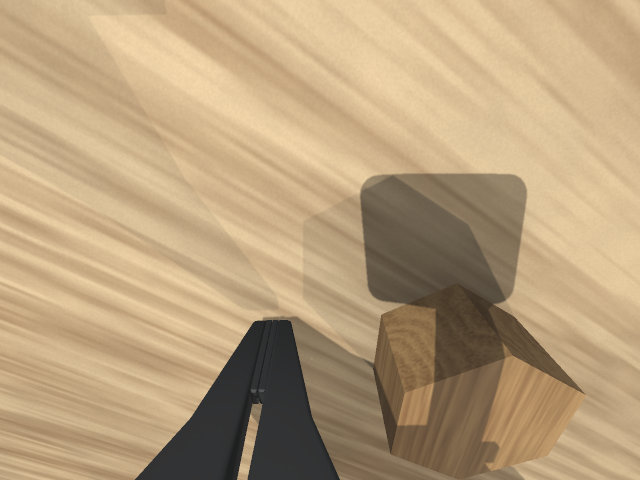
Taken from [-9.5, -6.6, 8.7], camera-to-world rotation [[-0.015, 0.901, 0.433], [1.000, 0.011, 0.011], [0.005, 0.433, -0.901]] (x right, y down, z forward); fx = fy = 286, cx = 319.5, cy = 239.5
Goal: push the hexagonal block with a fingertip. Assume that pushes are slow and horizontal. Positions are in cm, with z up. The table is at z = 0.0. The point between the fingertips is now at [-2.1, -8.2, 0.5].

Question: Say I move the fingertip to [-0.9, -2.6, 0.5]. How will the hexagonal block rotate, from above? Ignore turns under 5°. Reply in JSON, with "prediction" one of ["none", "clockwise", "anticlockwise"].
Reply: {"prediction": "none"}

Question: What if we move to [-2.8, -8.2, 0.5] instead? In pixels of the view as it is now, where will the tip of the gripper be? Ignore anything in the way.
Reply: [273, 310]

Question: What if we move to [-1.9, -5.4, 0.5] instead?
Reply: [347, 329]

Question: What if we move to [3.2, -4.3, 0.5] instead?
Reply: [367, 415]

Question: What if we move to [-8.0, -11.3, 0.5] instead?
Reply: [149, 159]
